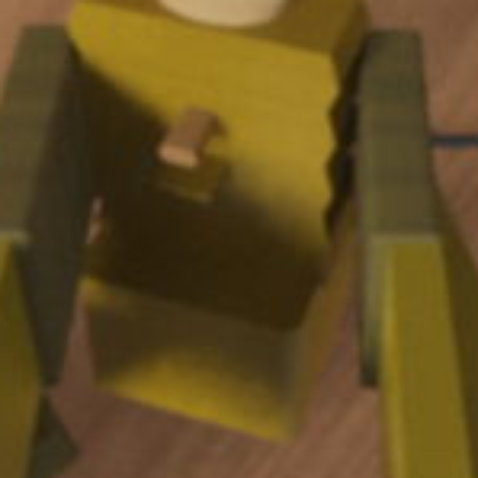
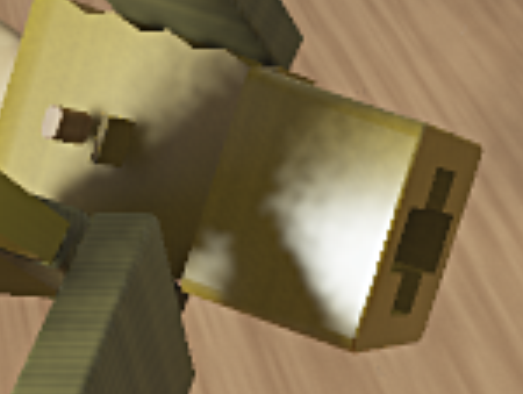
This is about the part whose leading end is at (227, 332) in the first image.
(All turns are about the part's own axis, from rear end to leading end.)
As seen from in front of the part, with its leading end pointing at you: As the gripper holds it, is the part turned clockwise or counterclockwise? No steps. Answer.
counterclockwise
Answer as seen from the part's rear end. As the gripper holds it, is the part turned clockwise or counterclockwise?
clockwise
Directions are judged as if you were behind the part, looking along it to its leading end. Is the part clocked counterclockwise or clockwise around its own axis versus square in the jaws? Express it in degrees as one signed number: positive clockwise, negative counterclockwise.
17.4
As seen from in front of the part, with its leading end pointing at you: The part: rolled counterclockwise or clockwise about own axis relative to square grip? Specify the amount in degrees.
counterclockwise, 17.4 degrees
